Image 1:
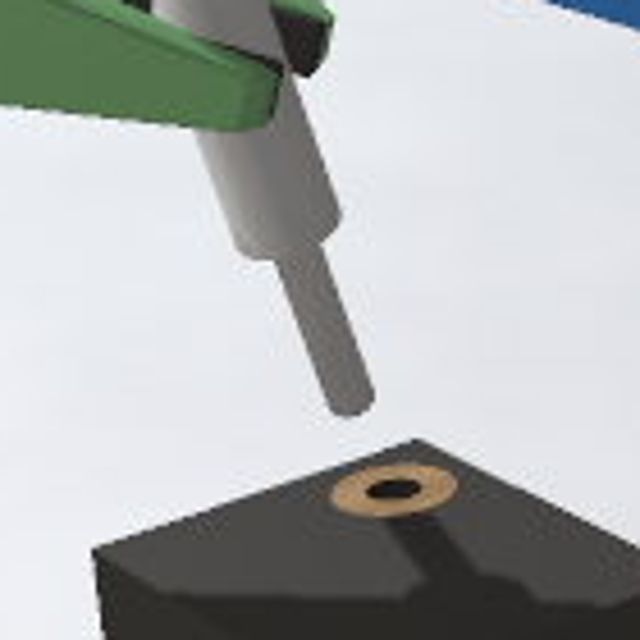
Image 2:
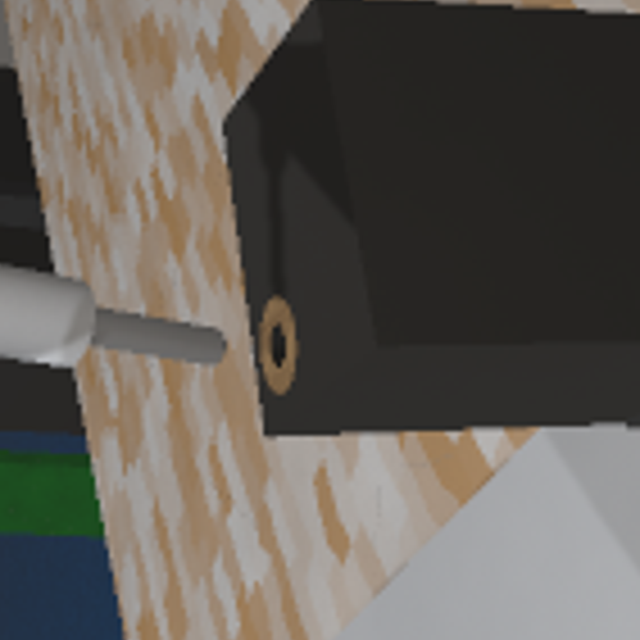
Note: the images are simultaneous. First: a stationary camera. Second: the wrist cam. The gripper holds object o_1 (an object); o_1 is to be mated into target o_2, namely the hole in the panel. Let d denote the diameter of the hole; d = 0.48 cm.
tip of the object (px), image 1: (354, 407)
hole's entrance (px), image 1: (394, 490)
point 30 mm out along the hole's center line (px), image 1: (360, 147)
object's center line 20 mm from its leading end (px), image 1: (281, 208)
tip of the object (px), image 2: (219, 347)
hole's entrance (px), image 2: (278, 345)
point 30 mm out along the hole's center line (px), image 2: (10, 349)
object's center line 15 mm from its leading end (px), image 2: (98, 327)
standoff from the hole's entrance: 7.9 mm
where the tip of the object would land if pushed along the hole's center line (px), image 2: (287, 346)
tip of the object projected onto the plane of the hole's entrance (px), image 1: (363, 495)
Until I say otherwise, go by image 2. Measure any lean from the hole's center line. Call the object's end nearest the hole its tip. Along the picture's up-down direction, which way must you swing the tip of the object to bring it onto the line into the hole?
Upward
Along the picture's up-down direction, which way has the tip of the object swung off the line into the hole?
Downward
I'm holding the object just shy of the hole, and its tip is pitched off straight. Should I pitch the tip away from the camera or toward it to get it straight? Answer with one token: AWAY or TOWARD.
TOWARD
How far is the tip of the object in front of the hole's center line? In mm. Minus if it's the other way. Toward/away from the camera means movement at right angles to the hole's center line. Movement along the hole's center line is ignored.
2.6
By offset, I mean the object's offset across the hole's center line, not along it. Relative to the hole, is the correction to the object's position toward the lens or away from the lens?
Away from the lens
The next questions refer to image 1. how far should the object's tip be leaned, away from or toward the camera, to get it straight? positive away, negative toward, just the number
-12°
